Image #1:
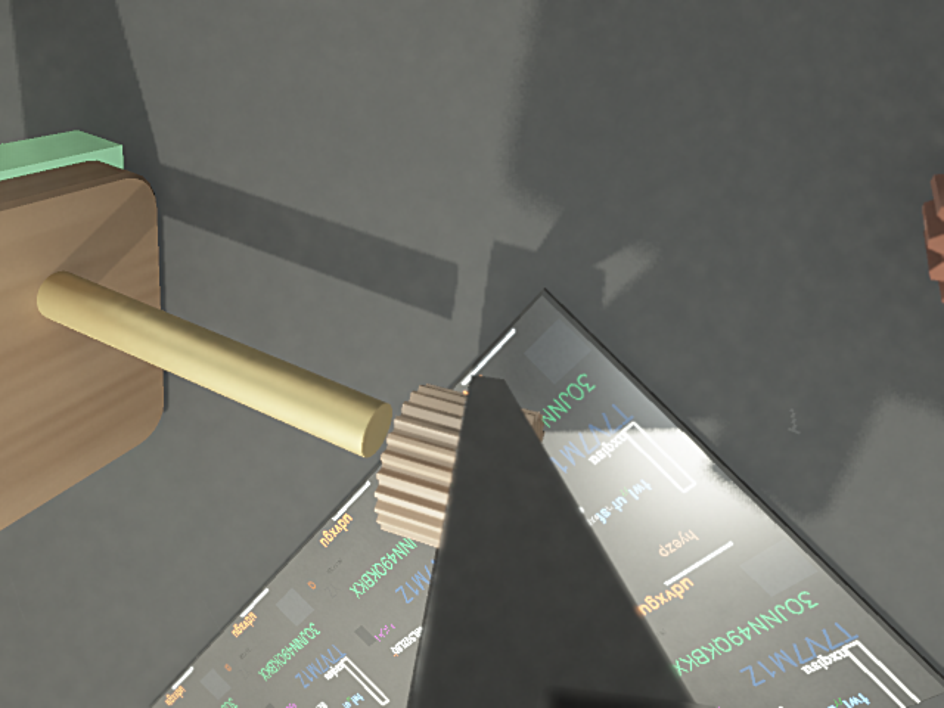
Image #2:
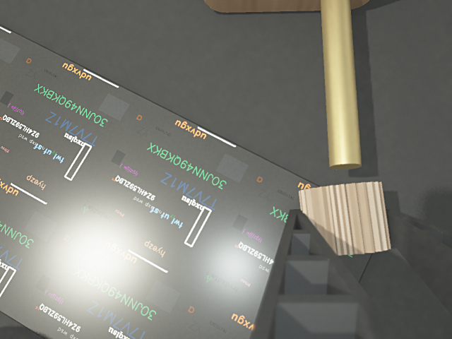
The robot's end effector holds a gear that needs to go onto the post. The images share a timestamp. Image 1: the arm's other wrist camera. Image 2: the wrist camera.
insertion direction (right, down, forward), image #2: [0.00, -0.98, 0.19]

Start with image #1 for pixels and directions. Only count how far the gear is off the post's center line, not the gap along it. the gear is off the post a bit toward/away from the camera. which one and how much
away, 1.3 mm

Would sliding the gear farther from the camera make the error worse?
Yes
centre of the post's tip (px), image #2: [345, 166]
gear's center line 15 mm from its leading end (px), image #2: [345, 239]
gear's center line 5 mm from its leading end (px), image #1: [438, 465]
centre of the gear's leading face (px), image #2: [339, 187]

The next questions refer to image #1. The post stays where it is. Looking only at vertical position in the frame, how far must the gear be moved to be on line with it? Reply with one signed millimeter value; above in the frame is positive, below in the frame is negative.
+1.8 mm

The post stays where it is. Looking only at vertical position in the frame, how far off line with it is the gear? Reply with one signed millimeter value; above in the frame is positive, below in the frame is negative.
-1.8 mm
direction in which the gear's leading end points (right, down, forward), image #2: [-0.09, -0.99, 0.12]
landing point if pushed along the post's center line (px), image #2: [337, 166]
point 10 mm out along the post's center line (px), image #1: [433, 454]
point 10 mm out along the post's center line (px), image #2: [347, 200]
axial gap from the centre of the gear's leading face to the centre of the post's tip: 6.1 mm
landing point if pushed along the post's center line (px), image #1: [375, 442]

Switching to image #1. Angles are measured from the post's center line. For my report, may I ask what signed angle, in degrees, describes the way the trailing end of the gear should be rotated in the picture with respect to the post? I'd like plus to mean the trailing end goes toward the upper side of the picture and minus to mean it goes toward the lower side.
-7°
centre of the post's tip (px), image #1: [377, 430]
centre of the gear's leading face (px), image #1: [409, 456]
